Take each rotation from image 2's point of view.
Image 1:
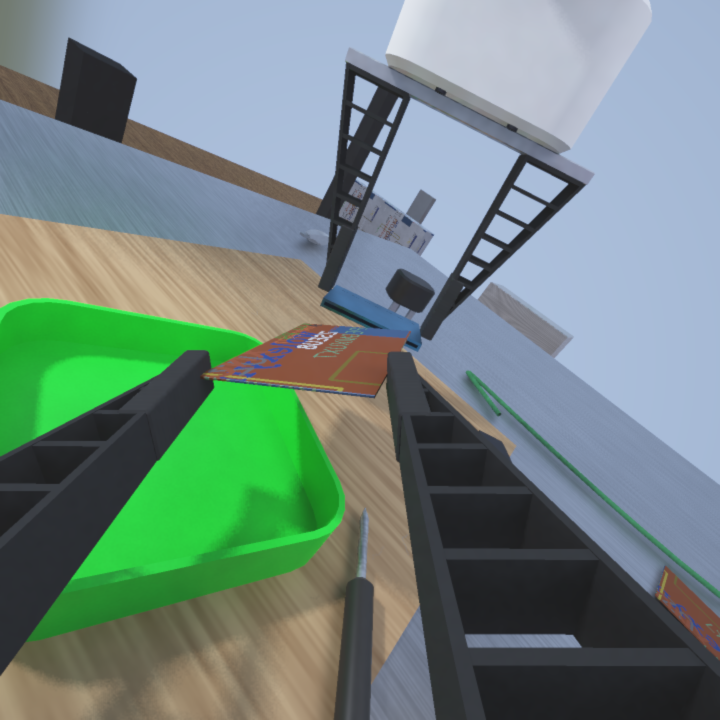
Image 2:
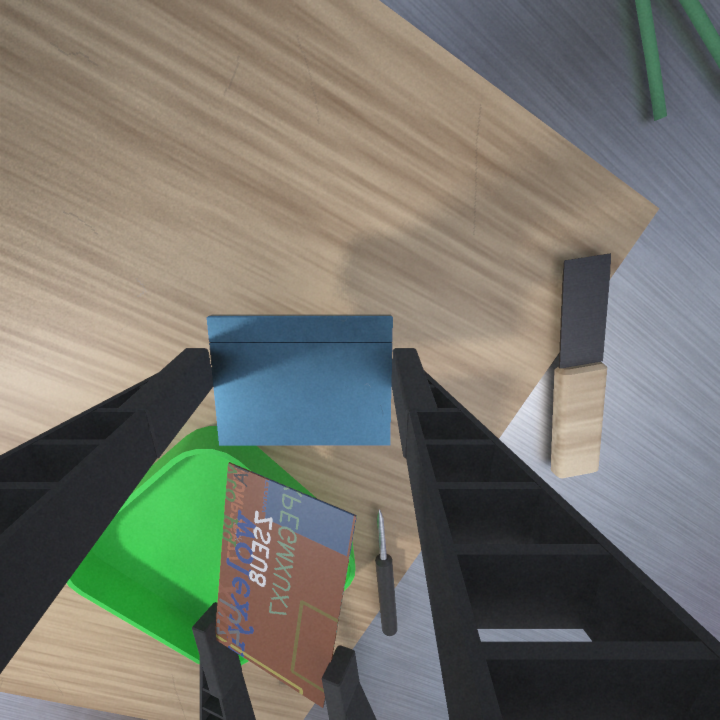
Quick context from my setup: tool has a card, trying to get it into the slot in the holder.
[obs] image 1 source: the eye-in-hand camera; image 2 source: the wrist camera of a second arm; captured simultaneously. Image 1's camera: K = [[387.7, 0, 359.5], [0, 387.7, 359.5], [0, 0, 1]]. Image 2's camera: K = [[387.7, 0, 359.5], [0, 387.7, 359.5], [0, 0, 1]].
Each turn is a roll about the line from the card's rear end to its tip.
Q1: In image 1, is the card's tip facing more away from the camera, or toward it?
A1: Away
